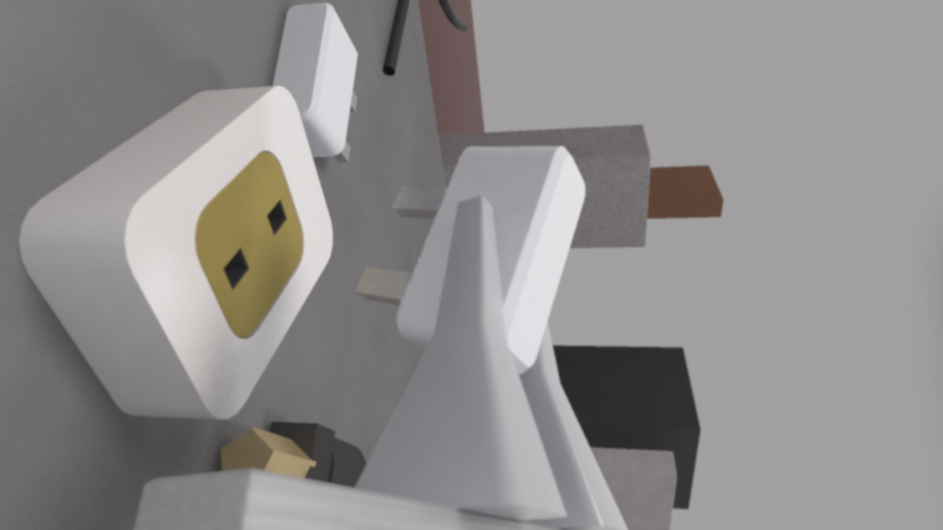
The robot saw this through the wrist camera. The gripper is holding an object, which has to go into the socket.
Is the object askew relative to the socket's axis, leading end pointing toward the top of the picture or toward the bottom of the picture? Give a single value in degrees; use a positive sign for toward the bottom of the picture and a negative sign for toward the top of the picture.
-5
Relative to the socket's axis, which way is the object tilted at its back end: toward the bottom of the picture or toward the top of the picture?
down
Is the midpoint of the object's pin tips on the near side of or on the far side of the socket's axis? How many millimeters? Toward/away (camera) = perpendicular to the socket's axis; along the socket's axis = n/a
3.1 mm to the far side
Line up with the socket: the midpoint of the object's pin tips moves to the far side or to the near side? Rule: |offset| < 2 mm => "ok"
near side
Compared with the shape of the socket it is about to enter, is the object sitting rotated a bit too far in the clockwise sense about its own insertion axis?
No
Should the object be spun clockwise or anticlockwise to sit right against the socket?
clockwise
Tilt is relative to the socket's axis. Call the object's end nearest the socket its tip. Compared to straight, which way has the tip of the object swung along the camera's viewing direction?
Away from the camera
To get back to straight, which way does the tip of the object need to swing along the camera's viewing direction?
Toward the camera
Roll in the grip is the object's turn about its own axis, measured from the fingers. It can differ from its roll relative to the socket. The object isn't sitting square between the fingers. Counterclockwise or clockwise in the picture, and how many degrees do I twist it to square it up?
Counterclockwise, 3°
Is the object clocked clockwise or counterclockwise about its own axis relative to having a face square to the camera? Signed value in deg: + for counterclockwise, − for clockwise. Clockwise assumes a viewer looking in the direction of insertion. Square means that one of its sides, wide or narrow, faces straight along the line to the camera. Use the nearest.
-26
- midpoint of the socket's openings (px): (258, 241)
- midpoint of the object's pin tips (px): (382, 240)
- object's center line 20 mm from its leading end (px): (453, 248)
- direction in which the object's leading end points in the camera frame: [-0.85, -0.10, 0.52]
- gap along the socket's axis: 29.5 mm
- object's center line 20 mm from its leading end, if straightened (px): (466, 239)
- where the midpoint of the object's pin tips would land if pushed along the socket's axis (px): (265, 243)
